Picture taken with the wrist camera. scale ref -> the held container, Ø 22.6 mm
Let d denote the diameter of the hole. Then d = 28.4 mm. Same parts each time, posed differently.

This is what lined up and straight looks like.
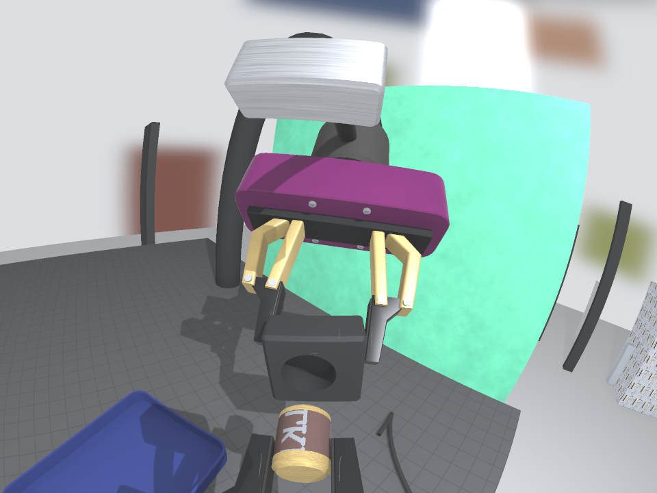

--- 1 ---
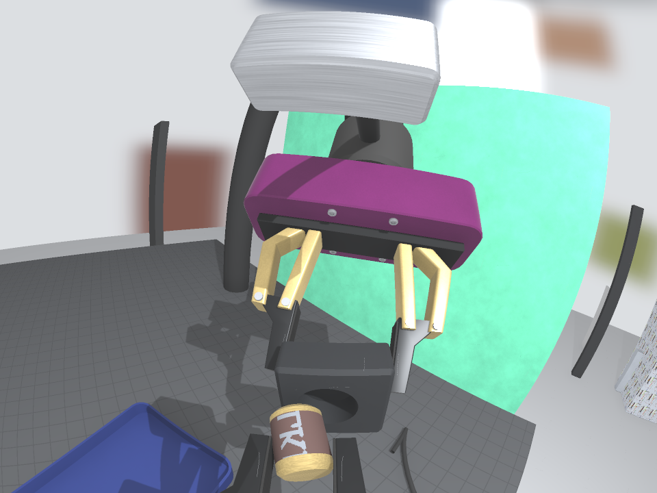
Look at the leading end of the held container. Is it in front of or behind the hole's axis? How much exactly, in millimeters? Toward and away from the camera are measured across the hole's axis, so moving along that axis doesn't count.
1.3 mm in front
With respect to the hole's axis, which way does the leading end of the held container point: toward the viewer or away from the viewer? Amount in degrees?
7 degrees toward
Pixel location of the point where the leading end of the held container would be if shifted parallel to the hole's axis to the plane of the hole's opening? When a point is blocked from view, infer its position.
(296, 403)

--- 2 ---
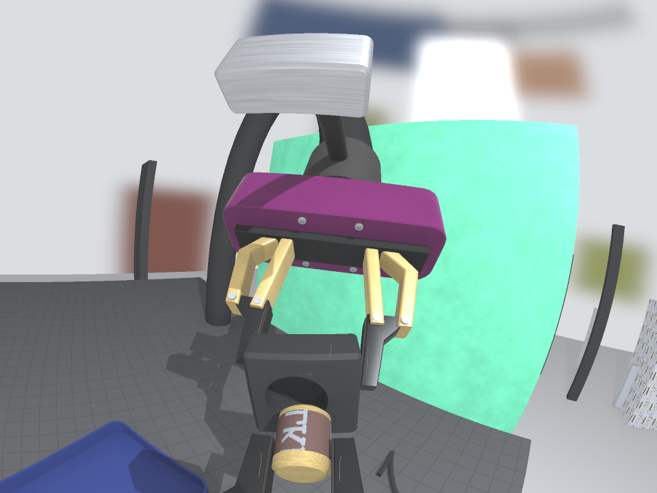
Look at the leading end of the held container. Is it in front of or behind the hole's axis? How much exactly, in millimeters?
5.2 mm behind
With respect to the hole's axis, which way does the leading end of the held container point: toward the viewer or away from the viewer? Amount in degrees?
10 degrees toward
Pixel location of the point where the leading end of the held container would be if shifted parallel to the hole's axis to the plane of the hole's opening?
(305, 409)

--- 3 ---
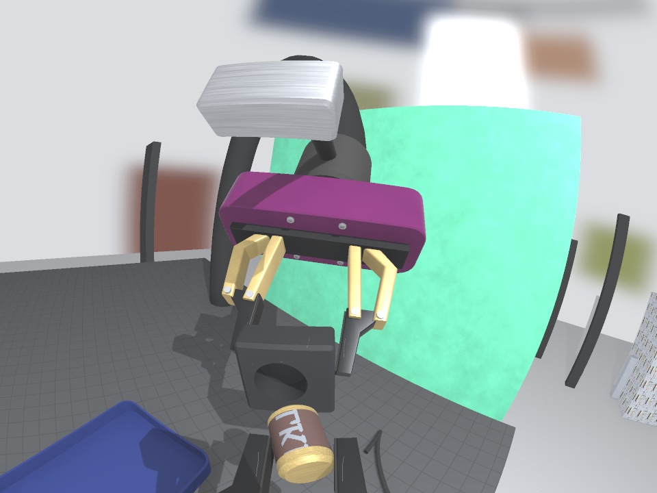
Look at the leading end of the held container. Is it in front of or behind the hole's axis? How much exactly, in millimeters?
3.8 mm in front
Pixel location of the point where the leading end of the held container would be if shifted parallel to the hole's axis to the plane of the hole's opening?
(297, 381)

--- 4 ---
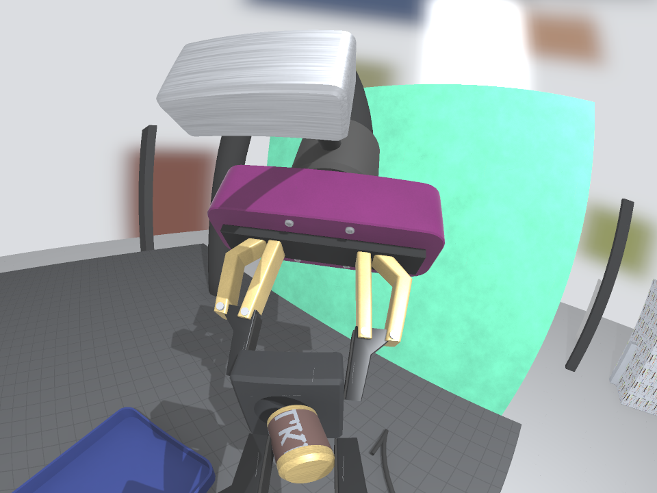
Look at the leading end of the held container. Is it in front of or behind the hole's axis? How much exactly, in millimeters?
5.9 mm in front
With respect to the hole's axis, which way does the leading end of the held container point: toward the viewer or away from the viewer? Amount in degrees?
8 degrees away
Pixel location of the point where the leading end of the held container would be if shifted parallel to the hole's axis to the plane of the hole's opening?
(292, 408)

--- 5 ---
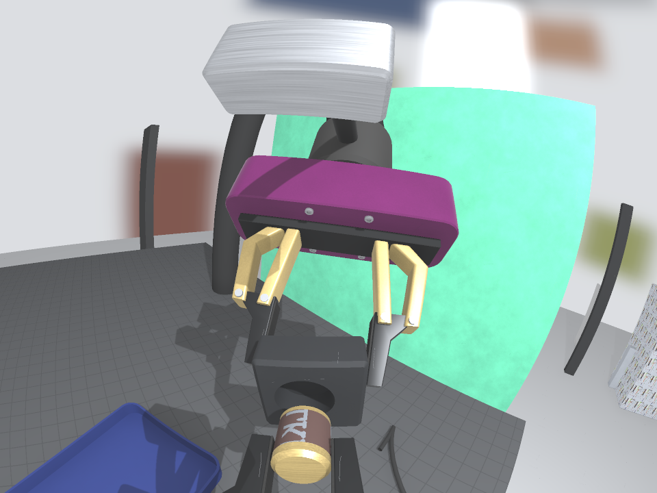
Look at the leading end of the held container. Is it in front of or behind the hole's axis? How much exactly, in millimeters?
3.6 mm behind
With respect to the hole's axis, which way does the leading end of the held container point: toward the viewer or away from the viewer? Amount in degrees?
13 degrees away
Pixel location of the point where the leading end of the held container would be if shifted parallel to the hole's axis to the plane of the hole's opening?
(306, 405)

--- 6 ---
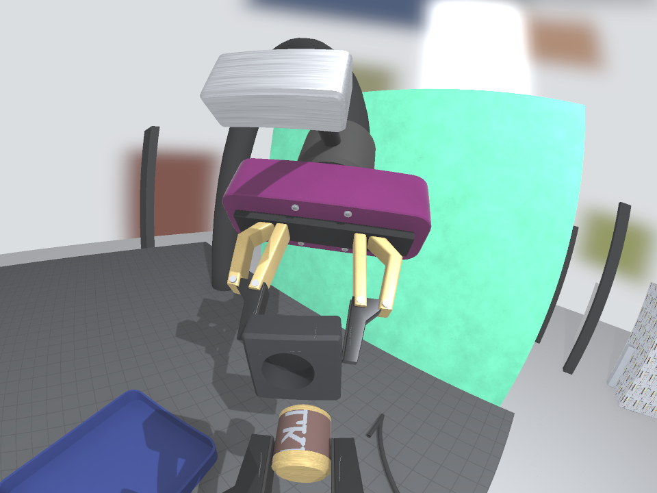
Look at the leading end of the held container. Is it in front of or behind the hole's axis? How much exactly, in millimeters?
3.2 mm in front
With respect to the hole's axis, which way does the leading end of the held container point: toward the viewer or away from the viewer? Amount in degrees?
1 degree toward
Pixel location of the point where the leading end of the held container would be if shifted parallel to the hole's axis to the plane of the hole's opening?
(308, 371)

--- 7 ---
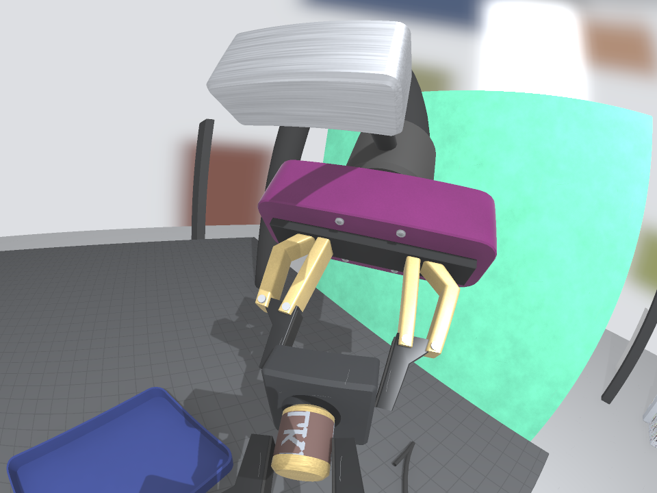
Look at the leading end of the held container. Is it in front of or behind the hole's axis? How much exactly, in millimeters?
6.6 mm in front
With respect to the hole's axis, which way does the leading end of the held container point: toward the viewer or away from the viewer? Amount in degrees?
7 degrees toward
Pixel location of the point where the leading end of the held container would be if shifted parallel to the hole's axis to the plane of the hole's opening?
(311, 406)
